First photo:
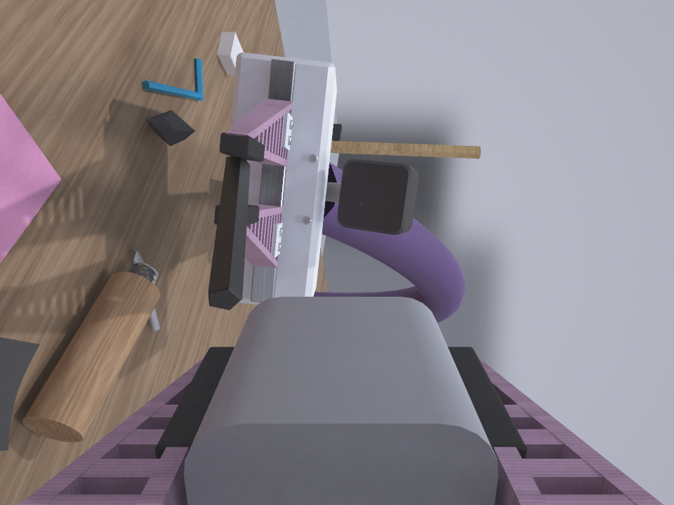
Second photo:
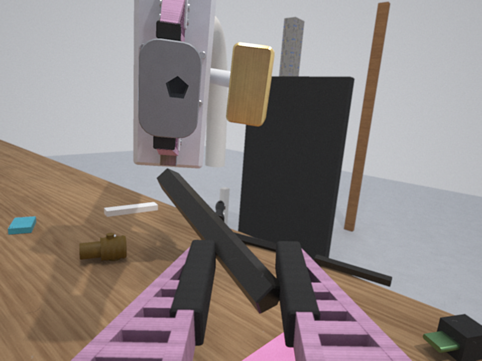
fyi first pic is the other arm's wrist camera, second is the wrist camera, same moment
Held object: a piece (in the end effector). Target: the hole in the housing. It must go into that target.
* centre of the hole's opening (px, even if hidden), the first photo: [348, 337]
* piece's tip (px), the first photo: [223, 300]
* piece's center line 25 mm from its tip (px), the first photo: [229, 240]
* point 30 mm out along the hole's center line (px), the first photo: [347, 285]
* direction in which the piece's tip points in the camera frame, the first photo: [0.11, 0.68, -0.73]
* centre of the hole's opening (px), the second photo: [177, 88]
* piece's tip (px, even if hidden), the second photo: [167, 178]
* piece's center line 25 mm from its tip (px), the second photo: [194, 209]
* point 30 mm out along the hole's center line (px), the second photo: [175, 96]
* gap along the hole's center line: 24.1 mm
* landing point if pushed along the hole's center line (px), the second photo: [169, 160]
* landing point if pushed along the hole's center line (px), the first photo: [196, 345]
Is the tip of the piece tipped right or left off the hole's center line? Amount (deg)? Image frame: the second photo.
23 degrees left
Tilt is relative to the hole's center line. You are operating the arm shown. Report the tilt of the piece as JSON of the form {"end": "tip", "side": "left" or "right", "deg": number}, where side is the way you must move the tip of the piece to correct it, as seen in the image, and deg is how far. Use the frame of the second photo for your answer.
{"end": "tip", "side": "right", "deg": 23}
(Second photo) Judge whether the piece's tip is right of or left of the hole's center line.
left
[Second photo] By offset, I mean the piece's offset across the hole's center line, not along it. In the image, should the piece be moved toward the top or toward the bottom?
Top
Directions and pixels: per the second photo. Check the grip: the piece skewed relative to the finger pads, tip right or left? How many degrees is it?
34 degrees left
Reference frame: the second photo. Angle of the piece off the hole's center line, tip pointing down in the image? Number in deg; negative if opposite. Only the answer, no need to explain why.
-9
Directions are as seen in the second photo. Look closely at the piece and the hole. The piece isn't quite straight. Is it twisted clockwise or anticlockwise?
anticlockwise
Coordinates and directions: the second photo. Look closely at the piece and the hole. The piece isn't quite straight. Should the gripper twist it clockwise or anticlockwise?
clockwise
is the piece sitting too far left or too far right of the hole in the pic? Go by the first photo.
too far left
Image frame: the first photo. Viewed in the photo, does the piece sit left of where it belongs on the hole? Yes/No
Yes
